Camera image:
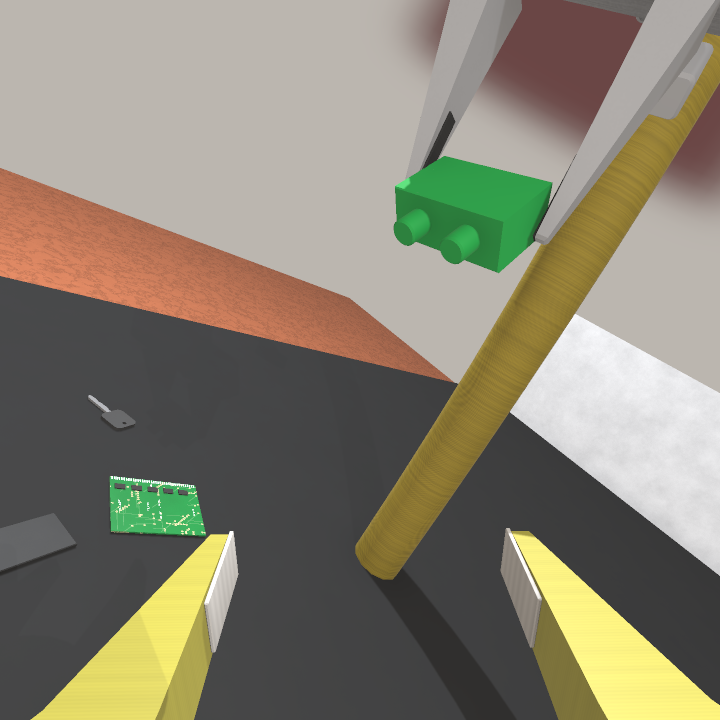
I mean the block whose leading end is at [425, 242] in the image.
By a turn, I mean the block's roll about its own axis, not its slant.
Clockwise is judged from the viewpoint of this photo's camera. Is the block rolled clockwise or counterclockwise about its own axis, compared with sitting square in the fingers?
counterclockwise
